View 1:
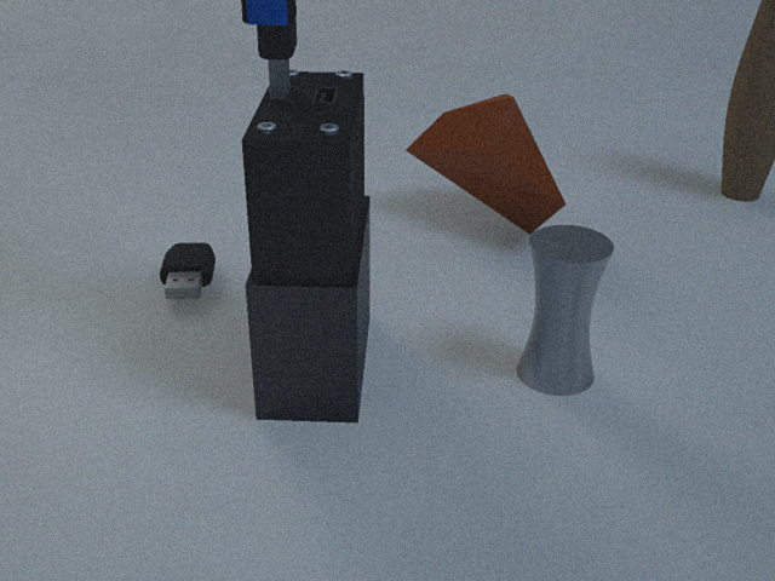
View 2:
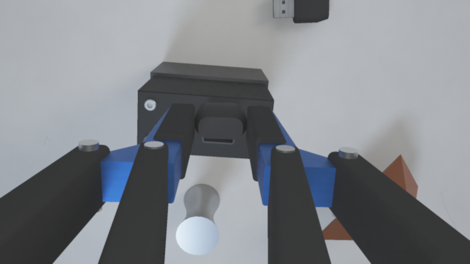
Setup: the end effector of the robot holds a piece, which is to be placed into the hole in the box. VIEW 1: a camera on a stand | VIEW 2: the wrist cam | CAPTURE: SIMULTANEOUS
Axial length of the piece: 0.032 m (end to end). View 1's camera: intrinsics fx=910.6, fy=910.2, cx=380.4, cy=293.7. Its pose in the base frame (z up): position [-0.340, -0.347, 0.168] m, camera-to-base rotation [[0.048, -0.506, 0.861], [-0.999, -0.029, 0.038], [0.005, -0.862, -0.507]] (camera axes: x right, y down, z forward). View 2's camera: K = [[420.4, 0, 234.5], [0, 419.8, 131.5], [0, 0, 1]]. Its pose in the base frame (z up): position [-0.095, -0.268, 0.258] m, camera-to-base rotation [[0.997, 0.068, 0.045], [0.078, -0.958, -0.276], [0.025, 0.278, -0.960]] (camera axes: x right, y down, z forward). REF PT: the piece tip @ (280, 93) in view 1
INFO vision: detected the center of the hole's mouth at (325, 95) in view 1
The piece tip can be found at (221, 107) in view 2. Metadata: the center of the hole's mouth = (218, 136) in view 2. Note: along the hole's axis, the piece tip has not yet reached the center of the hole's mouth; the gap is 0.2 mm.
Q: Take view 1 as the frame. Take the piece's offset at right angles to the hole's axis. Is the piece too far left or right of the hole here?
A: left
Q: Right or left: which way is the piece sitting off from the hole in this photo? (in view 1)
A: left
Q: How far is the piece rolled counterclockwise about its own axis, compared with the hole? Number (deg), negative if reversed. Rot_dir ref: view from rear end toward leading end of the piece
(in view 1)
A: 2
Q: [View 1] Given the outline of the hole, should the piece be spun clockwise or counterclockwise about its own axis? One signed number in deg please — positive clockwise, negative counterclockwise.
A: 2
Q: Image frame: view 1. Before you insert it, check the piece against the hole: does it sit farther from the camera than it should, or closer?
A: Farther
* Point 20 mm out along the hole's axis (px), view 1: (323, 22)
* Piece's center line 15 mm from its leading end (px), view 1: (277, 39)
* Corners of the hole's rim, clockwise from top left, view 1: (319, 88), (336, 88), (332, 102), (314, 102)
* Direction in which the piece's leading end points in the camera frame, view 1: [-0.01, 0.86, 0.51]
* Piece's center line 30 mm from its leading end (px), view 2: (220, 126)
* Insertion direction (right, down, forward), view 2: [-0.02, -0.28, 0.96]
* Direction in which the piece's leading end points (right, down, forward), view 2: [-0.02, -0.28, 0.96]
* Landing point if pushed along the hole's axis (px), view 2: (221, 107)
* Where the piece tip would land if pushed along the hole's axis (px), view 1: (280, 94)
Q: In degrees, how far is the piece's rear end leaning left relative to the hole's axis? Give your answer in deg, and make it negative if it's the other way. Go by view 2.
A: 0
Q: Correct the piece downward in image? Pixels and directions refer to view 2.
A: Yes
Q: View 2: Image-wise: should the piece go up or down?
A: Down
